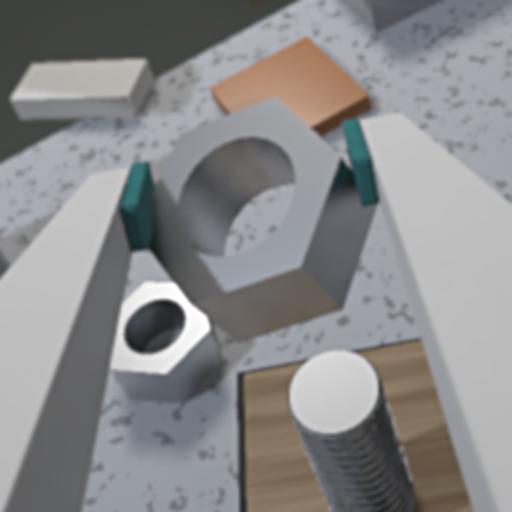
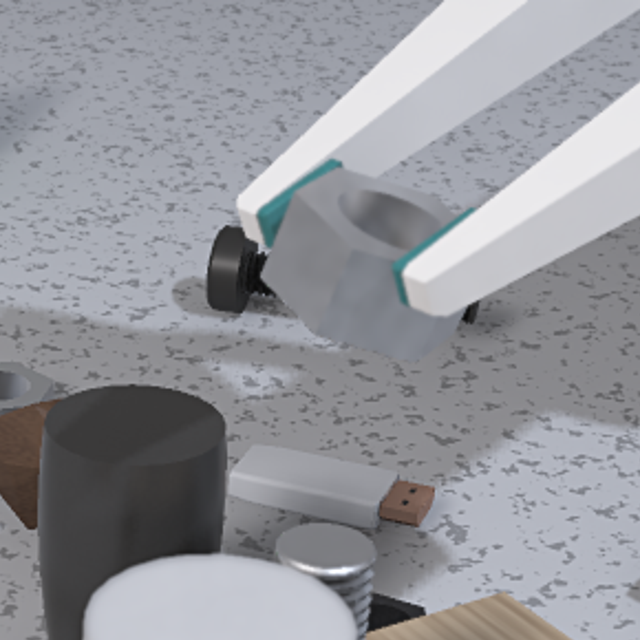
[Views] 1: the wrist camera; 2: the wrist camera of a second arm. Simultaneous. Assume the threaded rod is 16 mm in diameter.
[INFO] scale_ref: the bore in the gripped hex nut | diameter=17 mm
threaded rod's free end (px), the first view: [333, 390]
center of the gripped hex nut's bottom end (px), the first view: [279, 240]
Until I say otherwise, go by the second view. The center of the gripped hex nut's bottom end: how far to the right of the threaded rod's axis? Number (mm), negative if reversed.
+1
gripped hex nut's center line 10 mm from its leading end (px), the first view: [247, 207]
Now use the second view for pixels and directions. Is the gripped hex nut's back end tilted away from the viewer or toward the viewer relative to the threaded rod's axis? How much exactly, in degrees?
toward, 3°
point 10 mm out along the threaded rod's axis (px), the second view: [332, 487]
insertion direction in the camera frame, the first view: [0.23, 0.78, 0.58]
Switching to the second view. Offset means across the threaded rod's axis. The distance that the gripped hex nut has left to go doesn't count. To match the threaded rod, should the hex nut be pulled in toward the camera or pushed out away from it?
Pulled in
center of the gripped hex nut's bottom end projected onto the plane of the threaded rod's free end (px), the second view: [330, 543]
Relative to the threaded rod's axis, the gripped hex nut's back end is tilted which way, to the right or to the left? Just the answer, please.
right
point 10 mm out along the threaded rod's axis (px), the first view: [320, 354]
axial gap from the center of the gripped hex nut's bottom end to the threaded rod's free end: 38 mm
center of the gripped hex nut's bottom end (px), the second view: [357, 306]
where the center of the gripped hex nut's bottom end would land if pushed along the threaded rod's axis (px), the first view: [336, 395]
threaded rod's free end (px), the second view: [326, 545]
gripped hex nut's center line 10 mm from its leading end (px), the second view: [385, 244]
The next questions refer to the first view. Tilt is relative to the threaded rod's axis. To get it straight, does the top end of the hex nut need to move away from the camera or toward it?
Away
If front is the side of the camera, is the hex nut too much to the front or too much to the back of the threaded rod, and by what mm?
Too much to the front, 1 mm.
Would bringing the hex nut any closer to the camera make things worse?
Yes
